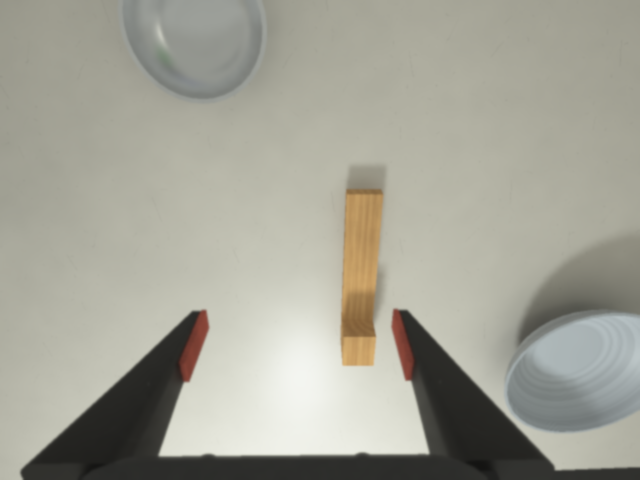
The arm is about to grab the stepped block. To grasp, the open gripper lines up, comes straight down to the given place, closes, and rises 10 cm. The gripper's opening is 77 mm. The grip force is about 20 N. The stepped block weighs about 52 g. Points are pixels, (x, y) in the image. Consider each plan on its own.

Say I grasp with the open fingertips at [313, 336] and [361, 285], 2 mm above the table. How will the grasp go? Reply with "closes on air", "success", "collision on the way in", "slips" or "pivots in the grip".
collision on the way in

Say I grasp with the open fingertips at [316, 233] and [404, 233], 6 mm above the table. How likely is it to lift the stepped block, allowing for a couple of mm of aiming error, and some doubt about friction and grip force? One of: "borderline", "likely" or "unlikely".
likely

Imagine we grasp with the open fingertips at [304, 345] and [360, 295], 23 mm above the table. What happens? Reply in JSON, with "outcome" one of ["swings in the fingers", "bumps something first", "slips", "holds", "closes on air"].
{"outcome": "closes on air"}

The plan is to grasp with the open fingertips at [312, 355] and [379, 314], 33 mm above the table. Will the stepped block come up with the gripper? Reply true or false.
false

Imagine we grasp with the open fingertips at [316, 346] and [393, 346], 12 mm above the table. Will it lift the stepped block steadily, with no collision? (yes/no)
yes

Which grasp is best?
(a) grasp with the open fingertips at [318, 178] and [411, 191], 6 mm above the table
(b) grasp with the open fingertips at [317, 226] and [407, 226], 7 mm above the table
(b)

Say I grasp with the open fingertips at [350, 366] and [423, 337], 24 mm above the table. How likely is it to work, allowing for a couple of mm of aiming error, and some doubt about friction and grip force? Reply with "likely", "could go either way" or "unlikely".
unlikely

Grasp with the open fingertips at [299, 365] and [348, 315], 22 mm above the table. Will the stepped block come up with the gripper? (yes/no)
no
